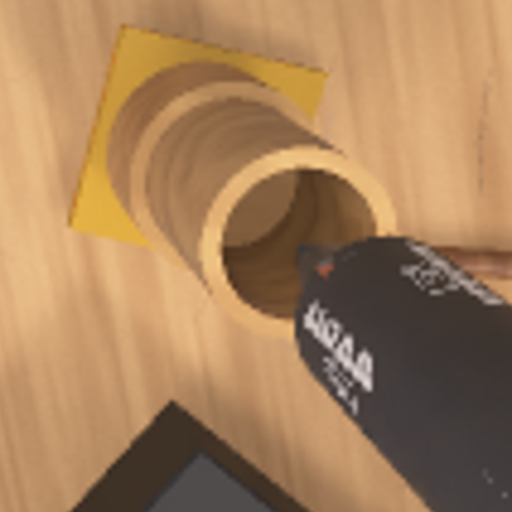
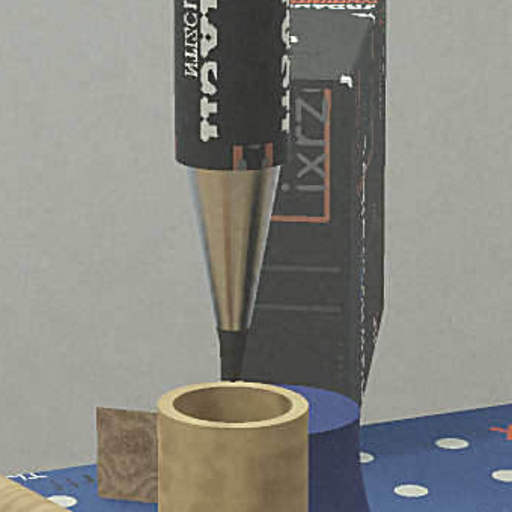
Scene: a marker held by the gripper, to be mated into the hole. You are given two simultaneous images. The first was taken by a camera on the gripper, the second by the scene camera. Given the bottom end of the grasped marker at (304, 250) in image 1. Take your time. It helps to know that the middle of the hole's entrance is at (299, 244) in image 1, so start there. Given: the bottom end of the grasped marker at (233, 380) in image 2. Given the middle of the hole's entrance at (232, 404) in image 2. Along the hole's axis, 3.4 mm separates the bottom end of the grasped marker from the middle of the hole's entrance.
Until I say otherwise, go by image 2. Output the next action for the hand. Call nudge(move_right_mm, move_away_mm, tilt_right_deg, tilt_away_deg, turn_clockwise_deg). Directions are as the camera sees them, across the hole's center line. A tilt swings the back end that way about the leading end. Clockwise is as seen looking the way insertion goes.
nudge(-0.1, -0.2, 0, 0, 0)
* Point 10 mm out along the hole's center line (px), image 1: (319, 263)
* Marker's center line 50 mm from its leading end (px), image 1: (434, 368)
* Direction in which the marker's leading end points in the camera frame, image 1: [0.03, -0.30, 0.95]
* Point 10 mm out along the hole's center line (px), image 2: (232, 336)
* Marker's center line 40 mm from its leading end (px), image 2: (232, 102)
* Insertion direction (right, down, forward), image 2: [0.04, 0.97, 0.22]
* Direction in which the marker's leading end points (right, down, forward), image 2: [0.04, 0.97, 0.22]
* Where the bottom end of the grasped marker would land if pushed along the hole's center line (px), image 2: (233, 403)
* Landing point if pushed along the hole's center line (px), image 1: (297, 244)
